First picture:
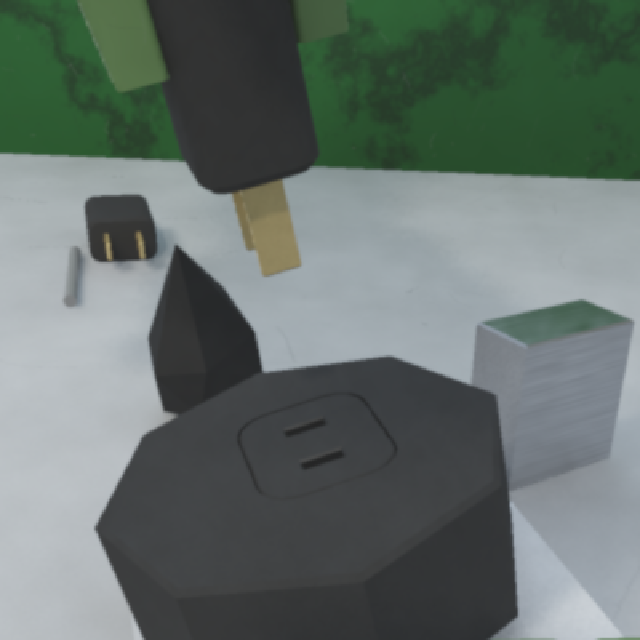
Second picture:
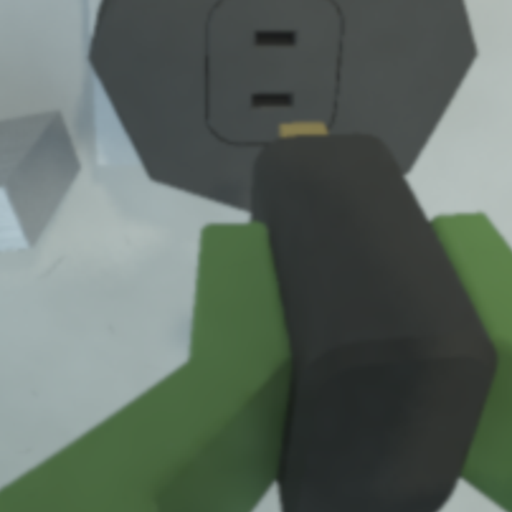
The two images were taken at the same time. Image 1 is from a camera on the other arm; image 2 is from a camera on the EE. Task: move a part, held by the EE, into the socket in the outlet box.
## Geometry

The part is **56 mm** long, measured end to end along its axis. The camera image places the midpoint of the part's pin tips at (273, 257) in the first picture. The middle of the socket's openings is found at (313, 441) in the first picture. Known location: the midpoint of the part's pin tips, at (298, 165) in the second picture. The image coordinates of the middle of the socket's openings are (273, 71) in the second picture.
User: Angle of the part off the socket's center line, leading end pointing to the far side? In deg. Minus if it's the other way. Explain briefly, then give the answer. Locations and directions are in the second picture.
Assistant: Leading end at (298, 165)
50 mm back along its center line: (375, 413)
If it were straight, that would be at (373, 425)
The difference has a component of 10.2 px to the near side
At about 6.2 px/mm, that's 10.2 / 6.2 = 1.6 mm
Its rear end leans asin(1.6 / 50) = 2° that way, so its leading end points to the far side
Answer: 2
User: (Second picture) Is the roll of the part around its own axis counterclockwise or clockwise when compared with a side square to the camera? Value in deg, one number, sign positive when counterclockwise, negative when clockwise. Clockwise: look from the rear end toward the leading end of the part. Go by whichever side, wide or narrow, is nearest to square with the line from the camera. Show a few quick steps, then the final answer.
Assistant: Across its leading end, its midline runs from (277, 165) to (319, 164)
Square to the camera, that would run from (278, 172) to (318, 158)
So it's rolled about 19° clockwise
Answer: -19
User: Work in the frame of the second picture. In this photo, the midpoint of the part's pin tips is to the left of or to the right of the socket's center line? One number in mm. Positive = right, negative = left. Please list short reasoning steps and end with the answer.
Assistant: Leading end at (298, 165), socket at (273, 71)
Gap along the axis ≈ 35.5 mm
Pushed straight in, it lands at (268, 68)
Its miss has a component of 4.6 px left
Scale that way ≈ 5.29 px/mm
Offset = 4.6 / 5.29 = 0.9 mm
Answer: -0.9
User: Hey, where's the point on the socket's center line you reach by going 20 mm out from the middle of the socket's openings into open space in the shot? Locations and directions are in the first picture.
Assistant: (288, 344)
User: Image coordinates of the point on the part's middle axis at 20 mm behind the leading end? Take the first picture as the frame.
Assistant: (242, 133)
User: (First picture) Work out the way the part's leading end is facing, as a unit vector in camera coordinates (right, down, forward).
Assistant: [0.18, 0.80, 0.58]
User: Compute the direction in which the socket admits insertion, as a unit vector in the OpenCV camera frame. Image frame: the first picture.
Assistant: [0.20, 0.81, 0.55]
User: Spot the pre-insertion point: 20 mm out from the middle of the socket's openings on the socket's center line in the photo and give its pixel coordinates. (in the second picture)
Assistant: (289, 120)
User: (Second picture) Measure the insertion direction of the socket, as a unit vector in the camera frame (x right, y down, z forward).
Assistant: [-0.01, -0.43, 0.90]
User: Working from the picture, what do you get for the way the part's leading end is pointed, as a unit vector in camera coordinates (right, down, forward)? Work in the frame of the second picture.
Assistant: [-0.01, -0.40, 0.92]
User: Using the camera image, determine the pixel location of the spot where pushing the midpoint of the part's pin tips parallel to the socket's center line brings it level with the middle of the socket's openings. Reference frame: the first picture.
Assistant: (320, 441)
